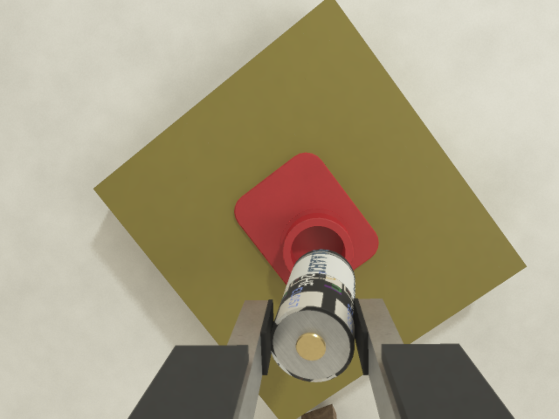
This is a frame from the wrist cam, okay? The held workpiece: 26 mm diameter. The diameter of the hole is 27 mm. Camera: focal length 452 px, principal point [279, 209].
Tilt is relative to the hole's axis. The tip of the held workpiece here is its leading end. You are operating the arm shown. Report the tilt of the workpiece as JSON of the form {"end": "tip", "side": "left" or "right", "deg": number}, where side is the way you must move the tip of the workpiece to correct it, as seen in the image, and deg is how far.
{"end": "tip", "side": "left", "deg": 6}

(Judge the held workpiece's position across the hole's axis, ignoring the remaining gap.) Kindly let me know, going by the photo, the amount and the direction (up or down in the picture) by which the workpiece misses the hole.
Down, 1.2 mm

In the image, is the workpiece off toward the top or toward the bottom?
Bottom

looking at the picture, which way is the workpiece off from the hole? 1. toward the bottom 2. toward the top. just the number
1

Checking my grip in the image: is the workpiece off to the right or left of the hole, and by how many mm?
Right, 1.2 mm

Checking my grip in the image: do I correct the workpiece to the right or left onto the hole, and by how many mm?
Left, 1.2 mm

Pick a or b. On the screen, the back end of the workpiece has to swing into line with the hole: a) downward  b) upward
b

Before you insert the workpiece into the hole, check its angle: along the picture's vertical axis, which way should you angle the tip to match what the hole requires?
Down
